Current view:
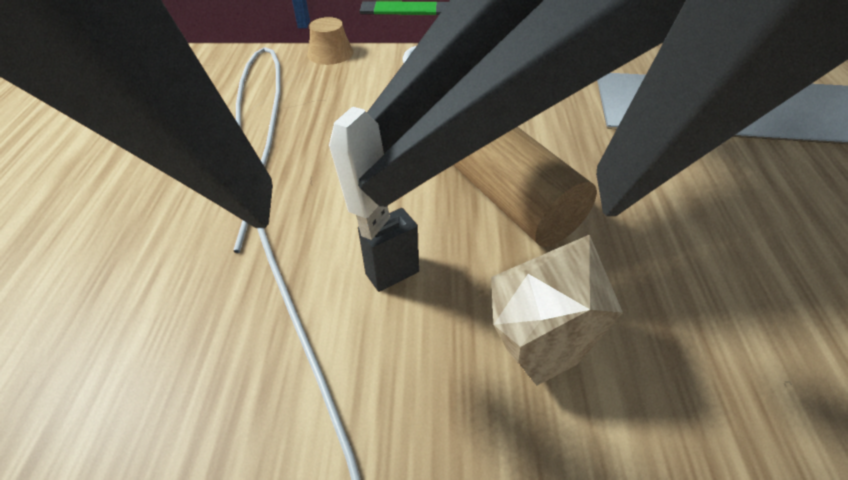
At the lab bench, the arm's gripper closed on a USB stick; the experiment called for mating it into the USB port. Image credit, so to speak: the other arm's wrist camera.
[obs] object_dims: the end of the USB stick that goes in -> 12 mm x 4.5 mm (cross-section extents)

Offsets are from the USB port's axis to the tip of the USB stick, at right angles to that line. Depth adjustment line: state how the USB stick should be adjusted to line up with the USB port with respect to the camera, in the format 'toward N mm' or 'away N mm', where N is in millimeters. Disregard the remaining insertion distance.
away 3.5 mm
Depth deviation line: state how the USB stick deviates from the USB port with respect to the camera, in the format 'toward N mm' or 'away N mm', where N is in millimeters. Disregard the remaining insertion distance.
toward 3.5 mm
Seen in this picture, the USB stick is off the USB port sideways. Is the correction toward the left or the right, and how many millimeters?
Toward the right, 4.1 mm
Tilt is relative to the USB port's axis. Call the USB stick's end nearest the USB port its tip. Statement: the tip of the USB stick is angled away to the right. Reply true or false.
true
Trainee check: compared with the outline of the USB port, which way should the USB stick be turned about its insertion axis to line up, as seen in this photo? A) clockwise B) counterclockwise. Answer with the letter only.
A
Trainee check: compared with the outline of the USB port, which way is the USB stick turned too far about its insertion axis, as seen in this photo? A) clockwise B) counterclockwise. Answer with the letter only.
B
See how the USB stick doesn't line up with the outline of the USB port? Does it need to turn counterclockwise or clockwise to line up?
clockwise
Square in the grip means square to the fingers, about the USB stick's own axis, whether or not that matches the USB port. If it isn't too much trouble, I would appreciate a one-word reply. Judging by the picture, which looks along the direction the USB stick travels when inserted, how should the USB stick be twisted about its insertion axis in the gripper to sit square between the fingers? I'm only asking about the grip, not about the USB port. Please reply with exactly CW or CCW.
CW
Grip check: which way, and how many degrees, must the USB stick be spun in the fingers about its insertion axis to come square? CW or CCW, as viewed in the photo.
CW 27.5°
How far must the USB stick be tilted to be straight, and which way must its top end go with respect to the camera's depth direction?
1.5 degrees, top end toward the camera
